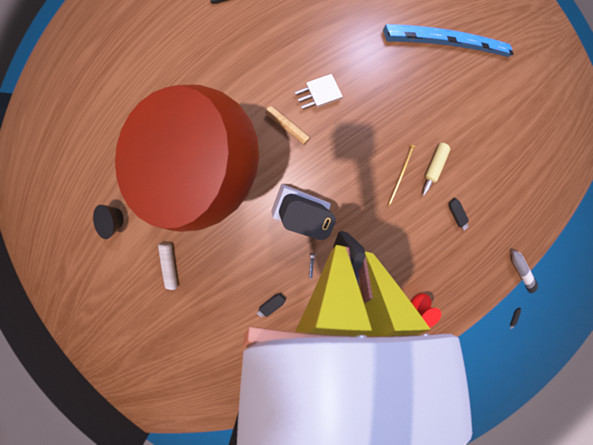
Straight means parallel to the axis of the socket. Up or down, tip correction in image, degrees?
Up 3°
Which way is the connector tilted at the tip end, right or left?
Right
